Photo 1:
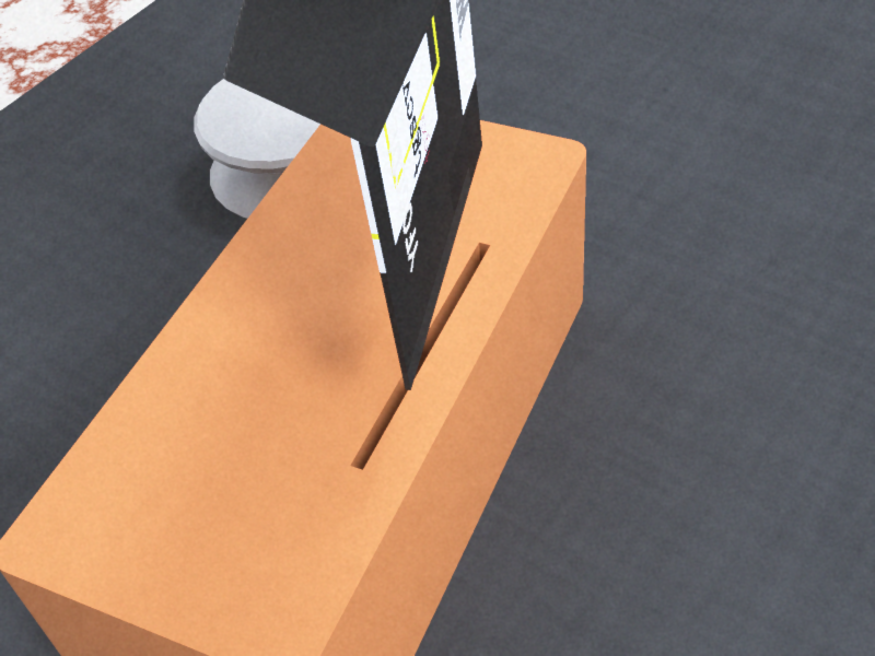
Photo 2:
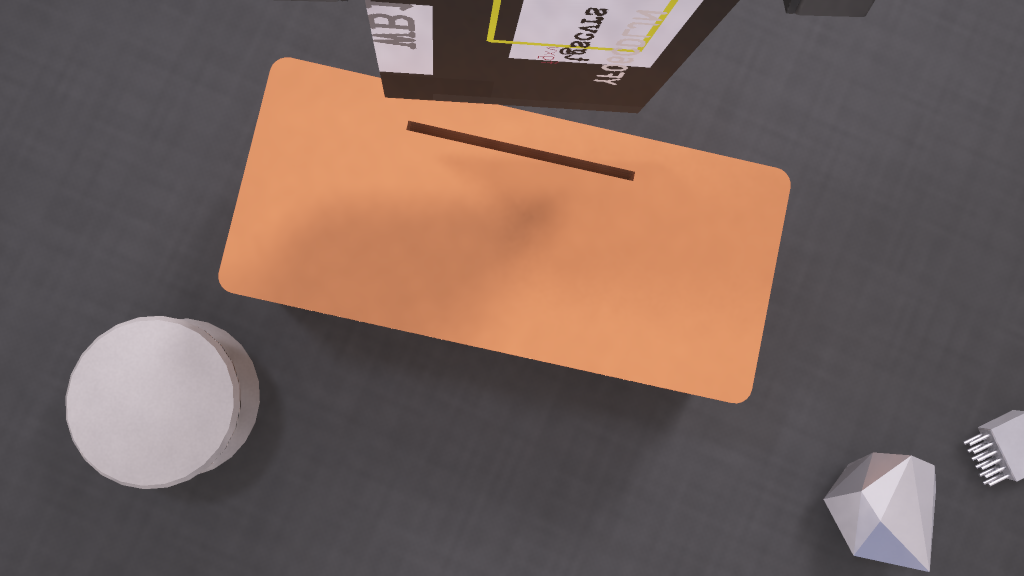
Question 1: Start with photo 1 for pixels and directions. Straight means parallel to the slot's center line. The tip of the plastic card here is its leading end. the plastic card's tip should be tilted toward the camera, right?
yes

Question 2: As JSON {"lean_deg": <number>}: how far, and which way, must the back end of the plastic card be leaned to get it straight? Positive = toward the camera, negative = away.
{"lean_deg": -3}

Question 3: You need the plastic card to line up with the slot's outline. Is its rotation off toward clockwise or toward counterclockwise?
It's off toward counterclockwise.

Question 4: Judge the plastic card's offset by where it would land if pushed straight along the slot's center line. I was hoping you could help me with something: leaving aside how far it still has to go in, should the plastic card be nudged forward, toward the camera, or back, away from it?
forward

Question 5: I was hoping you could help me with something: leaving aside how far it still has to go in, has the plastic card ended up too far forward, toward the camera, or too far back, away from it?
back

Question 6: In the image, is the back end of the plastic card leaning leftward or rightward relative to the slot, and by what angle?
Leftward, 2°

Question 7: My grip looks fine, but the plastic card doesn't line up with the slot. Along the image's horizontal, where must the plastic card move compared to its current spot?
To the left of it.
